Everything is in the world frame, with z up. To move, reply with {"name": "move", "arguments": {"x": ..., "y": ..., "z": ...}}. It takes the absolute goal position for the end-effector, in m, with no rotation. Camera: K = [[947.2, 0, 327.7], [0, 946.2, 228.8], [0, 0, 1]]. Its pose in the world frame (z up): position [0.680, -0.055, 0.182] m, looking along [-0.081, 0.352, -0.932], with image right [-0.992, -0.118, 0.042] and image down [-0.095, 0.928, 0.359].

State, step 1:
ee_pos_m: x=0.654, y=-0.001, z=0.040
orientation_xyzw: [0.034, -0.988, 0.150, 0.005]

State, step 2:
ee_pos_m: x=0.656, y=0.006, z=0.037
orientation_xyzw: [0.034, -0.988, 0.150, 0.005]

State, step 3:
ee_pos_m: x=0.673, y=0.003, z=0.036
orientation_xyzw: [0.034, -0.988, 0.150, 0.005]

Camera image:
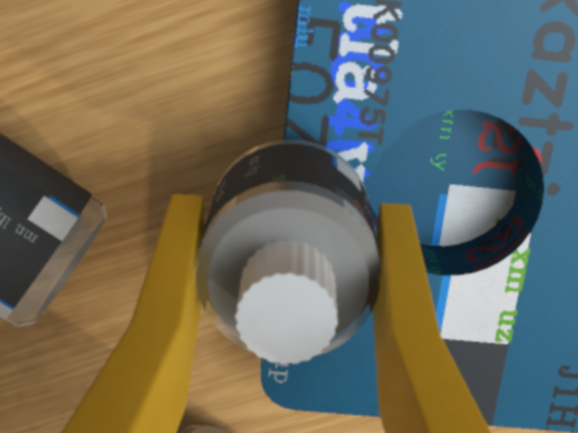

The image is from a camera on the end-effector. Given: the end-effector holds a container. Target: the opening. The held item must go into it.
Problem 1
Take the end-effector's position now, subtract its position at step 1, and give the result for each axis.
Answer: x=0.019, y=0.004, z=-0.004

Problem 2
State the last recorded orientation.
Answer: [0.034, -0.988, 0.150, 0.005]
